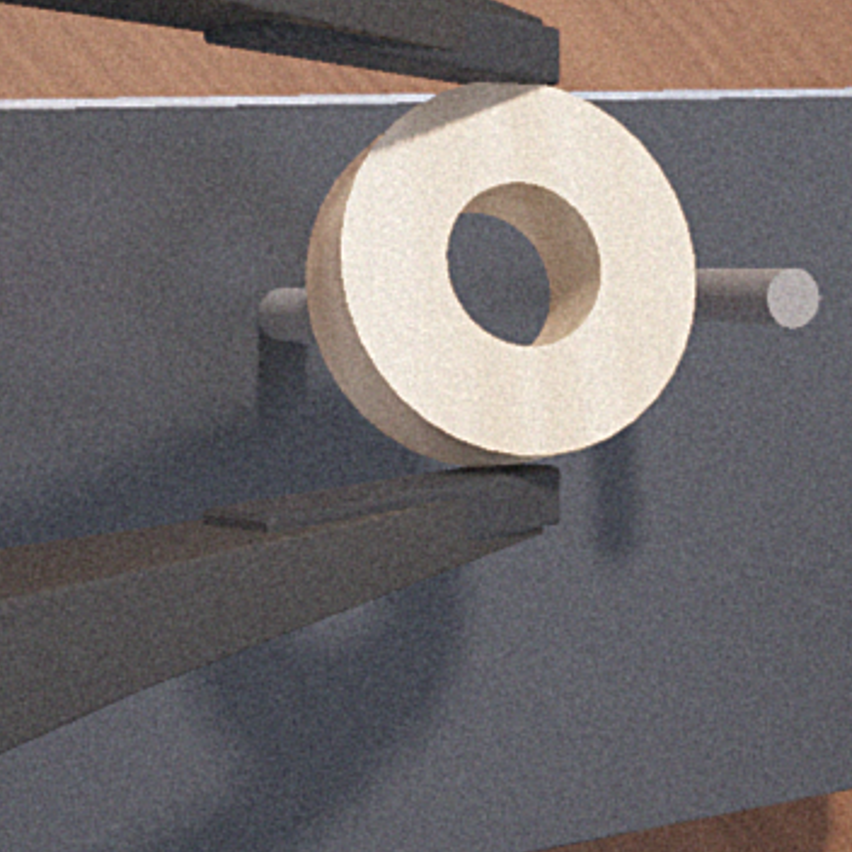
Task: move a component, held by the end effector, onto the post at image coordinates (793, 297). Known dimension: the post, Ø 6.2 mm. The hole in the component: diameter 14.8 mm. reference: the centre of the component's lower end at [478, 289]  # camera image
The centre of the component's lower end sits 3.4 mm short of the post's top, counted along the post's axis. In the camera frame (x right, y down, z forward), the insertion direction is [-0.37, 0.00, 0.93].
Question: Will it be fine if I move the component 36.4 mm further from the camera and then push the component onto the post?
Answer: No. Swing the component's rear end 11.6° toward the bottom of the picture, pivoting on its leading end. Then make that move, and guide it straight on.
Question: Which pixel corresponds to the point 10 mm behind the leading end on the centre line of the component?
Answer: [518, 267]
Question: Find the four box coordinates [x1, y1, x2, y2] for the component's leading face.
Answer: [305, 118, 638, 467]
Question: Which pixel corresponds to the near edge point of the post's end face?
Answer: [767, 297]
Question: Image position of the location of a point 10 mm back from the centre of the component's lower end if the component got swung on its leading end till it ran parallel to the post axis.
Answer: [519, 289]
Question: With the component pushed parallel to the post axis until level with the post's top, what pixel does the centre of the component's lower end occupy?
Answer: [464, 288]
